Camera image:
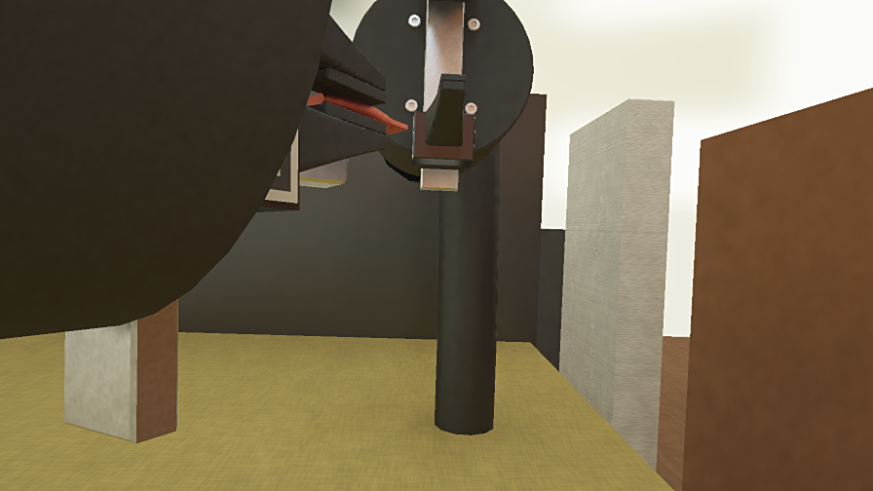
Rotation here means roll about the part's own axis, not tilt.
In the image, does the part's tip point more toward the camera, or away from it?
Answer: away
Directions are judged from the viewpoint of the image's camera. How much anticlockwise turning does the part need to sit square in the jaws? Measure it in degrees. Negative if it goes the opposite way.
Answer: -7
